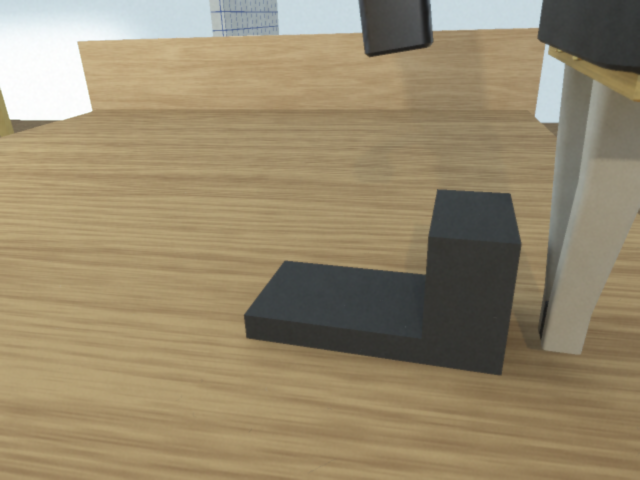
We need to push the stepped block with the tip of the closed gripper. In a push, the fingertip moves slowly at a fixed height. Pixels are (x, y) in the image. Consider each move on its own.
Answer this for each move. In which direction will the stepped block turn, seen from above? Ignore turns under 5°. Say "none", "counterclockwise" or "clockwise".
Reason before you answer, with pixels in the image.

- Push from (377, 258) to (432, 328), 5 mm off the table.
Center of mass: (421, 286)
Looking along the push, its line passes 2 mm left of the center of mass.
That leaves almost no lever to turn it.
Answer: none

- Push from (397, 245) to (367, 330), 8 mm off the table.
Center of mass: (421, 286)
Looking along the push, its line passes 21 mm right of the center of mass.
Pushing on the right turns it counterclockwise.
Answer: counterclockwise
